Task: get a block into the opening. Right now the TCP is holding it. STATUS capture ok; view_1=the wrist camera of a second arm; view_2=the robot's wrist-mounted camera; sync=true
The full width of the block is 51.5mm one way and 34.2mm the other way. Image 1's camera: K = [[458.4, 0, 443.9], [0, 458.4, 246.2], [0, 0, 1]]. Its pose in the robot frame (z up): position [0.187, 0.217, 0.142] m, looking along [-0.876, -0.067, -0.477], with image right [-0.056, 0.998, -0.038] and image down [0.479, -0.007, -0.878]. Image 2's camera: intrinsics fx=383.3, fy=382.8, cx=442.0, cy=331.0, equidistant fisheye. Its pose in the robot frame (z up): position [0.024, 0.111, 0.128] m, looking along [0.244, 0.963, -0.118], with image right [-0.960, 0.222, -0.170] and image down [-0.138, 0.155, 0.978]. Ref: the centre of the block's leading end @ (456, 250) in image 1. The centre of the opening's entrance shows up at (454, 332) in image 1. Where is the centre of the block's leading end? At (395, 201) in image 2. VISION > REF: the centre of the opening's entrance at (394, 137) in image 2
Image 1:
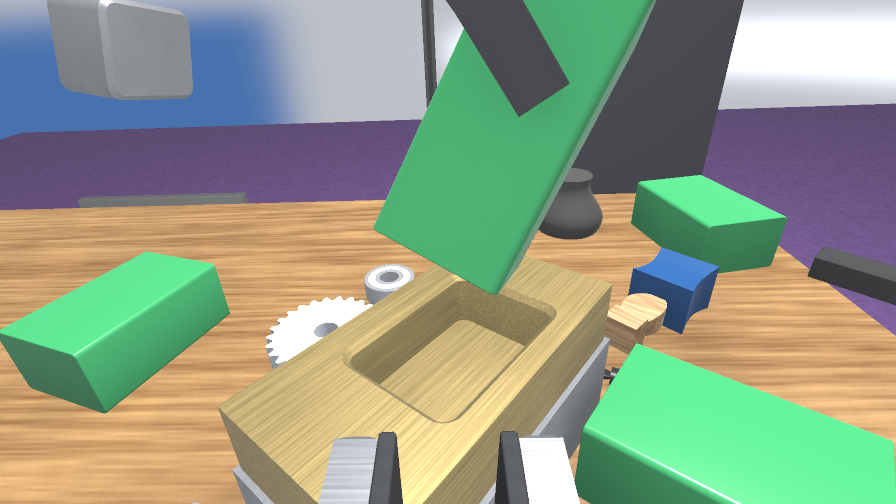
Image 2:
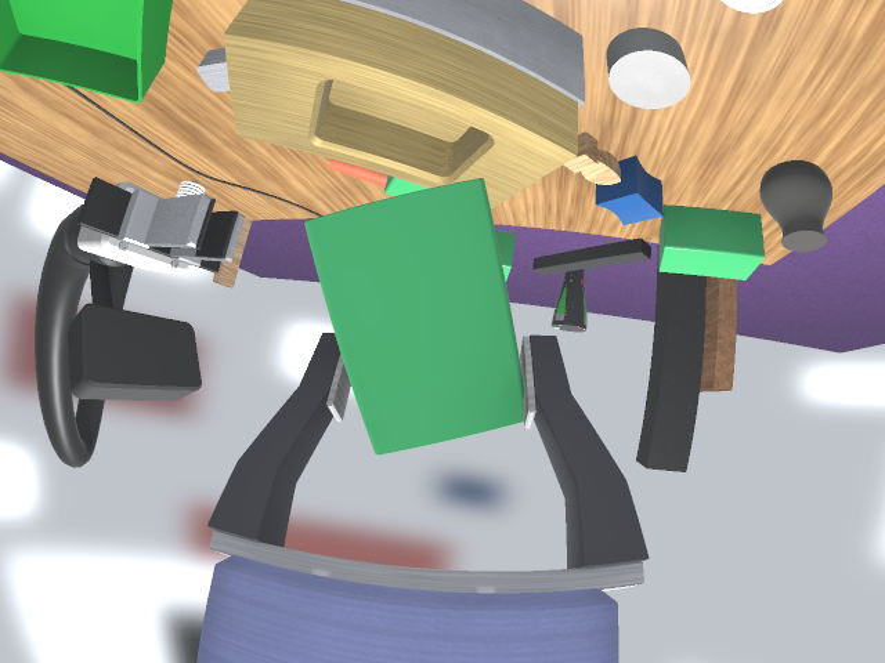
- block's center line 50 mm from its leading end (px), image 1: (538, 86)
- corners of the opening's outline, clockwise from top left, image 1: (343, 356), (460, 273), (554, 310), (446, 422)
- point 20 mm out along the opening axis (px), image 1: (453, 276)
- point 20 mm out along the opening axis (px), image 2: (381, 187)
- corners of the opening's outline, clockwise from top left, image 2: (324, 80), (492, 139), (446, 183), (312, 142)
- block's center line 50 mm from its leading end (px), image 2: (431, 350)
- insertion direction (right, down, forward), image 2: [0.17, -0.98, 0.12]
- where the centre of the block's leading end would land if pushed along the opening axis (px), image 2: (411, 138)
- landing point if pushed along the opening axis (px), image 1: (458, 320)
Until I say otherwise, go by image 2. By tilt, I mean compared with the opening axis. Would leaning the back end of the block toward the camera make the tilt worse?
No
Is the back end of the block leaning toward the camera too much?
No
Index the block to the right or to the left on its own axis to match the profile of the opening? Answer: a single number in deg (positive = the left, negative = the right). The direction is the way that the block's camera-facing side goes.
-19.5
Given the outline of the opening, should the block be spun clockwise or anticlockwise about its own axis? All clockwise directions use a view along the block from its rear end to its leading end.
clockwise
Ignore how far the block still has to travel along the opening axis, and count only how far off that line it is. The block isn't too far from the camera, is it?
No, it isn't.
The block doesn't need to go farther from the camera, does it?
Yes, it does.
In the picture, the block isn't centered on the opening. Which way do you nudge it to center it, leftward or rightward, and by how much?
Leftward, 6 mm
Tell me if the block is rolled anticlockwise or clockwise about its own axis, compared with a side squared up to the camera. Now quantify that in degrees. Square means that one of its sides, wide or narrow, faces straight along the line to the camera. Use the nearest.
anticlockwise, 1.9 degrees
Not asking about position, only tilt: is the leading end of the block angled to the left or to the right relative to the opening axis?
left
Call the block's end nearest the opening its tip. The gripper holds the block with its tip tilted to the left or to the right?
The tip is tilted to the left.
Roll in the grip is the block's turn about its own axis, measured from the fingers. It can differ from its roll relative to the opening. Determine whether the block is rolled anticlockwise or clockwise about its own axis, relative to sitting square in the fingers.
clockwise
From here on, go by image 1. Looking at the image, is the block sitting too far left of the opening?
No
